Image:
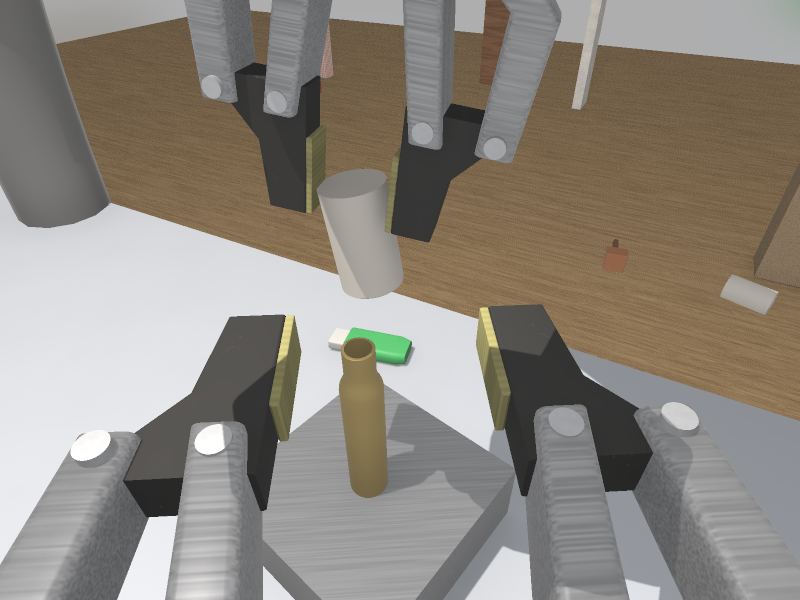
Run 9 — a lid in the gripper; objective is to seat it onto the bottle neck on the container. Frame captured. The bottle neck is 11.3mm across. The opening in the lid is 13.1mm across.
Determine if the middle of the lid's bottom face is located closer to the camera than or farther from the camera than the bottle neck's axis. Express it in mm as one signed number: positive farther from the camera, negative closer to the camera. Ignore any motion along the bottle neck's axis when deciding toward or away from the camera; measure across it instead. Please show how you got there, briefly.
Bottom at (373, 281), bottle neck at (358, 348)
Gap along the axis ≈ 32.1 mm
Pushed straight on, it lands at (377, 363)
Its miss has a component of 16.8 px closer to the camera
Scale that way ≈ 2.17 px/mm
Offset = 16.8 / 2.17 = 7.7 mm
So: -7.7
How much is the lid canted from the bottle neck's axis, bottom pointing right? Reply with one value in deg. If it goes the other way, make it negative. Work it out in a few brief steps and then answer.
Bottom at (373, 281)
20 mm back along its center line: (358, 216)
If it were straight, that would be at (369, 216)
The difference has a component of 10.5 px left
At about 3.94 px/mm, that's 10.5 / 3.94 = 2.7 mm
Its rear end leans asin(2.7 / 20) = 8° that way, so its bottom points right
So: 8
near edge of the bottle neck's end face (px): (358, 360)
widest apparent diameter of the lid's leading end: 63 px
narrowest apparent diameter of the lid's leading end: 34 px
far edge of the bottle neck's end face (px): (357, 336)
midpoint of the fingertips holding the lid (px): (353, 214)
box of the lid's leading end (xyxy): [342, 264, 403, 299]
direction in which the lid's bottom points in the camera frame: [0.14, 0.80, 0.58]
